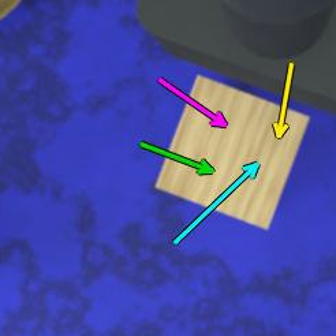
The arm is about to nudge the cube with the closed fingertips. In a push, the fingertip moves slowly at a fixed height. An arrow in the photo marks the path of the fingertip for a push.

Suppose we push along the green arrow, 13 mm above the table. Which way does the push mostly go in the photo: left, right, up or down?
right

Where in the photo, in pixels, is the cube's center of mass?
[236, 153]

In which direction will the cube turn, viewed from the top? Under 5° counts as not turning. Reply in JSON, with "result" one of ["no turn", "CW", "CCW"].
{"result": "CCW"}
